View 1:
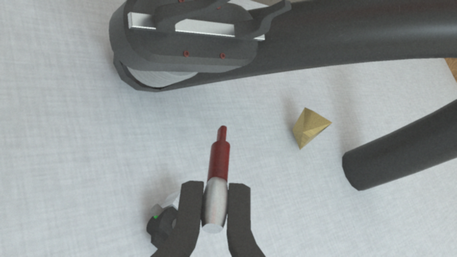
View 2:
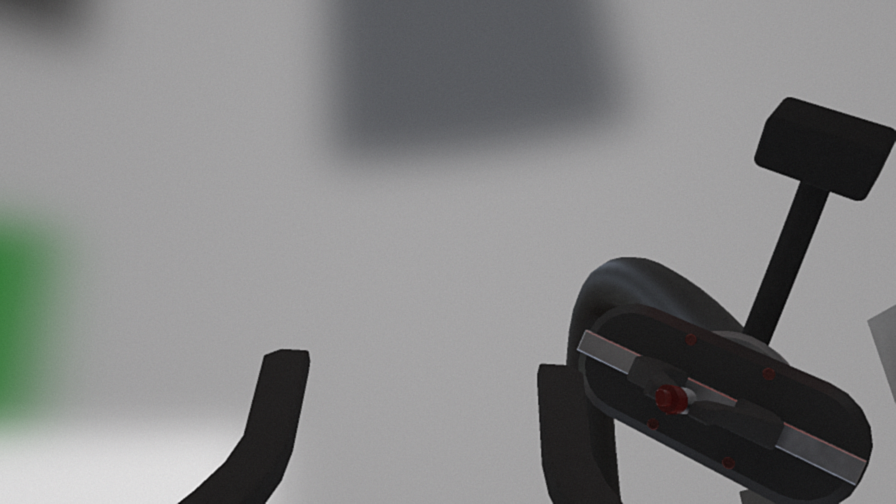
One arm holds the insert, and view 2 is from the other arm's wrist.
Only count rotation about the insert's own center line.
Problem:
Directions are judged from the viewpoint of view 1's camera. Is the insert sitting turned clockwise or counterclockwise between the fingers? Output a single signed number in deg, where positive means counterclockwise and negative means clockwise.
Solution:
-26
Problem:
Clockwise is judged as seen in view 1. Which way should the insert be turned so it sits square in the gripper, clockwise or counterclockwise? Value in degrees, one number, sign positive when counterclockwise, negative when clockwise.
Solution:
+26
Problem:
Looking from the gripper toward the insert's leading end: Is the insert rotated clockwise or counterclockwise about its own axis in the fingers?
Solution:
clockwise
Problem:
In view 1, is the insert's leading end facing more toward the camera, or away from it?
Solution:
away
